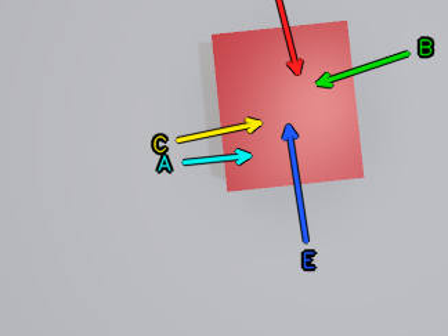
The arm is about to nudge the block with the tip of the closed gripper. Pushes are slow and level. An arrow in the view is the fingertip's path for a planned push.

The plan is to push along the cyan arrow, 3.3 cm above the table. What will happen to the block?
It slides, and turns counterclockwise by about 15° (seen from above).
